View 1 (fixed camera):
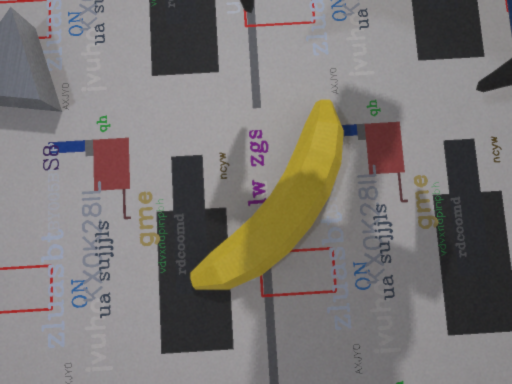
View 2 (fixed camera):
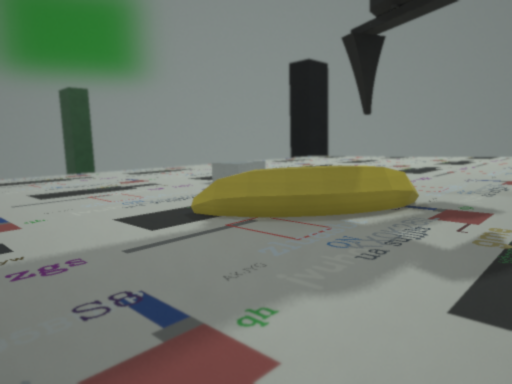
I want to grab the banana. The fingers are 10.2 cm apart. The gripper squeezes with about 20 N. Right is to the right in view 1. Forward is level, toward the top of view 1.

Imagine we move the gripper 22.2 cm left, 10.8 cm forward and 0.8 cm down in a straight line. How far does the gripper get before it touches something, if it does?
All the way
